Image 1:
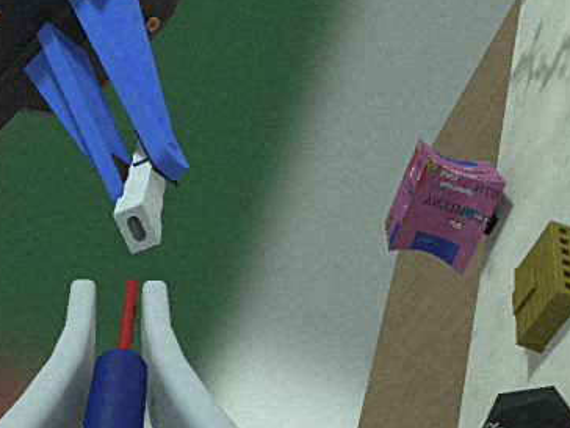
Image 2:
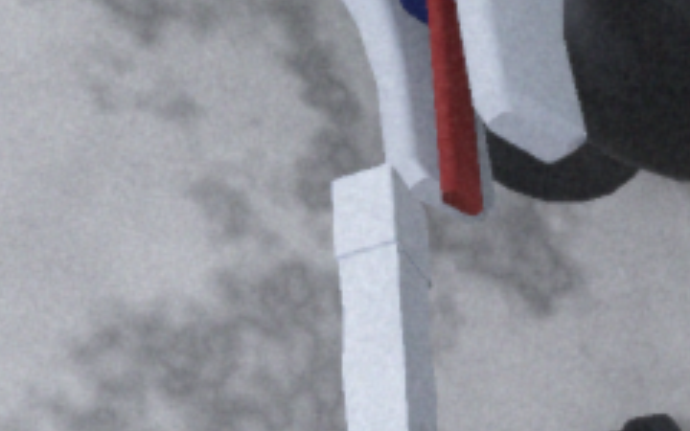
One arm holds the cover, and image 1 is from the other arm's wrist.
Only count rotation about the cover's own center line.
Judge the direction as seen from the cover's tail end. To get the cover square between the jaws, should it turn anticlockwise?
No

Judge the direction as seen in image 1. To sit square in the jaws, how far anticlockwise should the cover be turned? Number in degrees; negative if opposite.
+22

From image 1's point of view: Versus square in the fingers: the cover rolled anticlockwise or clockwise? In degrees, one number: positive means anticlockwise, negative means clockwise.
-22
